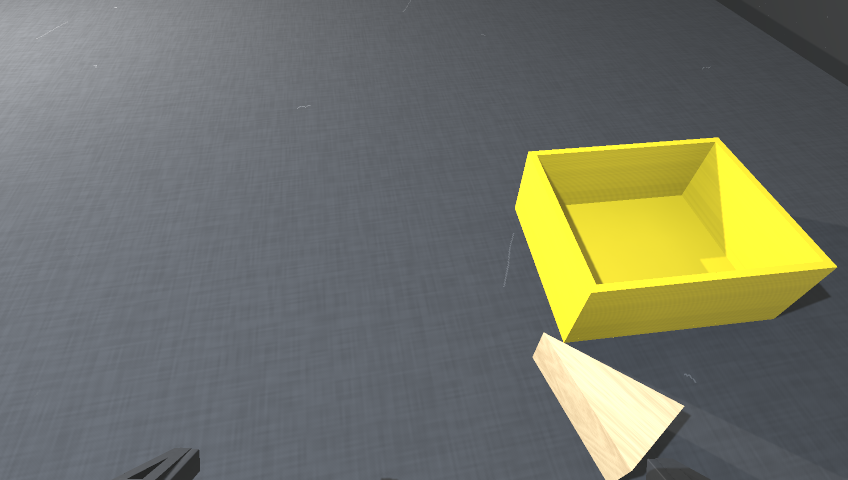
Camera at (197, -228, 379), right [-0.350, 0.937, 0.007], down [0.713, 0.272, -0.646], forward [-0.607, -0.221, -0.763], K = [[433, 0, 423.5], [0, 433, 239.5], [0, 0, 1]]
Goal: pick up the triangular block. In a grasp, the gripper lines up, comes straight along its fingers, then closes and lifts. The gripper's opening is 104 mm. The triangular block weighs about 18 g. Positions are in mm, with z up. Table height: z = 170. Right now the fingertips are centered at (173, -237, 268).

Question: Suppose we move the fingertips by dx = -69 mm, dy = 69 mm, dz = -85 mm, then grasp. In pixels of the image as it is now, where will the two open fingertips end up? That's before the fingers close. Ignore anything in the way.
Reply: (503, 409) and (737, 414)

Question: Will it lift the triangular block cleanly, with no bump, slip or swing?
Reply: Yes.

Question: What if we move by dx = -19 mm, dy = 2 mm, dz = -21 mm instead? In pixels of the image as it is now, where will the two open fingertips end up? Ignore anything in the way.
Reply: (275, 416) and (626, 423)

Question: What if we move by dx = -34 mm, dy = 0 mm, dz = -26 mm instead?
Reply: (299, 374) and (618, 380)

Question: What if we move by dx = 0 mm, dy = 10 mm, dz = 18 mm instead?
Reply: (206, 454) and (733, 466)

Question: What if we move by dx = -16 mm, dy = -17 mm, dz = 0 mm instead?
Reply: (187, 373) and (579, 381)

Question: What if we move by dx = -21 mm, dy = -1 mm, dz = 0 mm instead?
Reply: (248, 376) and (643, 384)

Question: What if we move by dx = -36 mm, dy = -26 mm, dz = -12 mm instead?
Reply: (221, 321) and (548, 328)

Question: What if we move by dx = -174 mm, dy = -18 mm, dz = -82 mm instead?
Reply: (409, 200) and (574, 202)
